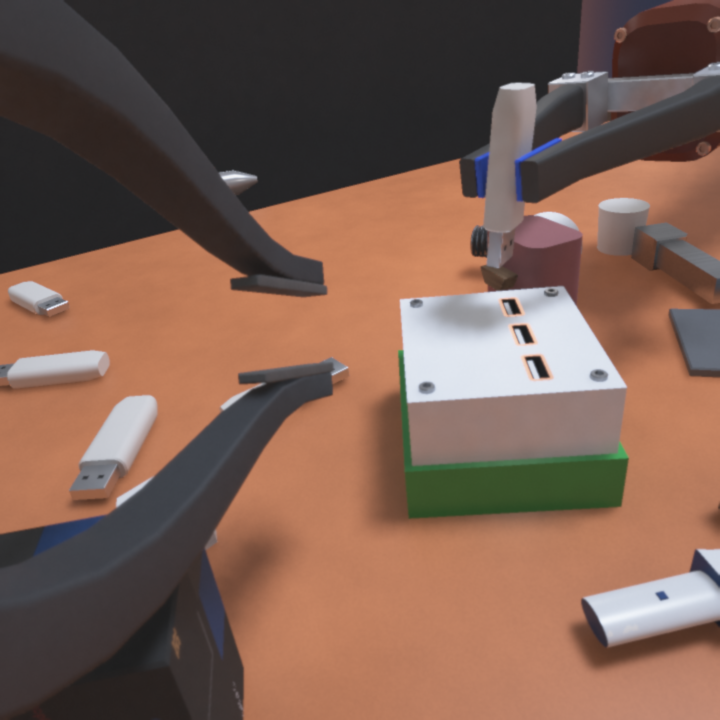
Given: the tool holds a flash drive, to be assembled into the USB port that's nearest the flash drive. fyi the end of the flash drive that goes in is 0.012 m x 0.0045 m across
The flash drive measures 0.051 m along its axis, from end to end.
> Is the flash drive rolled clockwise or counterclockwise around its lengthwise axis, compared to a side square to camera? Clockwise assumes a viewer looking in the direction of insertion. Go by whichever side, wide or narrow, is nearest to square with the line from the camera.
clockwise
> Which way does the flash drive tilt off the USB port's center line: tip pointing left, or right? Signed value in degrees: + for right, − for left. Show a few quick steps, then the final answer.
Tip at [499, 261]
50 mm back along its center line: [516, 91]
If it were straight, that would be at [501, 92]
The difference has a component of 14.9 px right
At about 3.71 px/mm, that's 14.9 / 3.71 = 4.0 mm
Its rear end leans asin(4.0 / 50) = 5° that way, so its tip points left
Final answer: -5
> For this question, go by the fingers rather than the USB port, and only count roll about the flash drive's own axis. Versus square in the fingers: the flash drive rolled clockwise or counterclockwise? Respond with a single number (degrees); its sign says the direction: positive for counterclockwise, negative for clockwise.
+14
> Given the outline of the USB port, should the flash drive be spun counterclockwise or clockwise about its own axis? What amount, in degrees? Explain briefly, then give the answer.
Across its tip, its midline runs from [492, 259] to [506, 262]
Matched to the USB port, that would run from [492, 261] to [506, 260]
So it's rolled about 30° clockwise
Final answer: counterclockwise, 30°
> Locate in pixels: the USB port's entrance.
[511, 306]
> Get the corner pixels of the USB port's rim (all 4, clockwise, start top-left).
[500, 299], [514, 298], [522, 314], [507, 315]
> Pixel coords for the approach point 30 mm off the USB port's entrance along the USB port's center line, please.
[513, 218]
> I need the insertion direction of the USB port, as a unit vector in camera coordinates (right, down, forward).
[0.10, 0.86, 0.51]
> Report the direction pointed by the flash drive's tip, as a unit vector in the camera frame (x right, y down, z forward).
[0.02, 0.86, 0.51]
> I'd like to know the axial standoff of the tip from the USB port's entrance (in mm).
16.5 mm
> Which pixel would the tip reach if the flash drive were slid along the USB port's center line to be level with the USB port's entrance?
[498, 307]
